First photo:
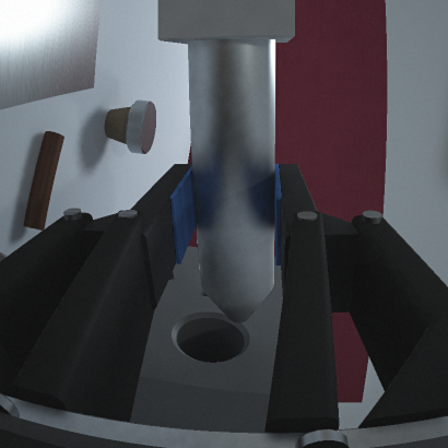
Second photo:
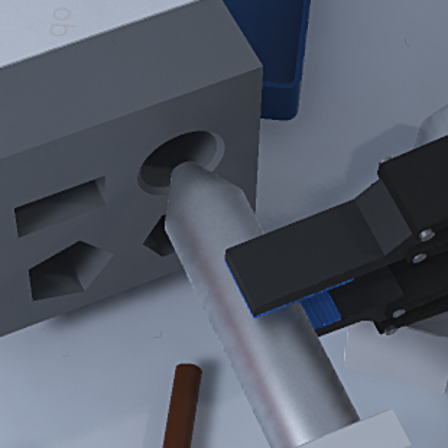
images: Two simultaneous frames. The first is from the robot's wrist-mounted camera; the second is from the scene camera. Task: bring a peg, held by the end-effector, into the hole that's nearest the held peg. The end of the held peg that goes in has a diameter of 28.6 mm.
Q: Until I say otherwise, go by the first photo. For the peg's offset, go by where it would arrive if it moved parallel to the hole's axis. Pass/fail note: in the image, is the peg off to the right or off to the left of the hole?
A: Off to the right

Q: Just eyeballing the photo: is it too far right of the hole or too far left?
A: It's too far right.

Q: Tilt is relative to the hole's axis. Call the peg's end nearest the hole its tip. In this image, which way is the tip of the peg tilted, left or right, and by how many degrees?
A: Right, 7 degrees

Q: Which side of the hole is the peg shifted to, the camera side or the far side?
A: The far side, 3.1 mm.
